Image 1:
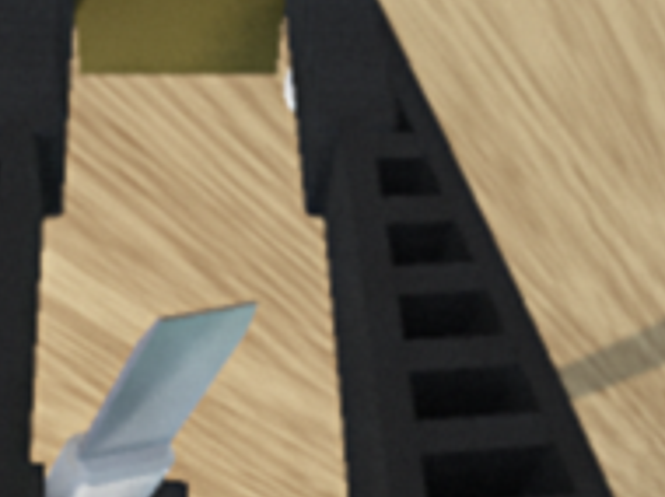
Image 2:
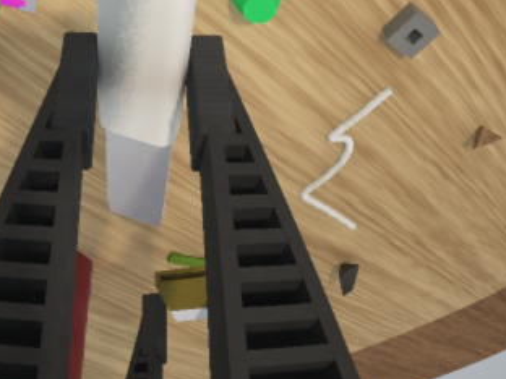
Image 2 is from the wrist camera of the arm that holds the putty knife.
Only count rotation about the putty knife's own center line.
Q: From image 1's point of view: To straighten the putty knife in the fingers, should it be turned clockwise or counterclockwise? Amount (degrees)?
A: Clockwise, 21°
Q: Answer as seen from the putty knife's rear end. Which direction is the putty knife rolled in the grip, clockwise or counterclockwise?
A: Clockwise
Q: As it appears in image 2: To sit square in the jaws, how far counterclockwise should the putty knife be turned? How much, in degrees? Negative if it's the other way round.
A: 21
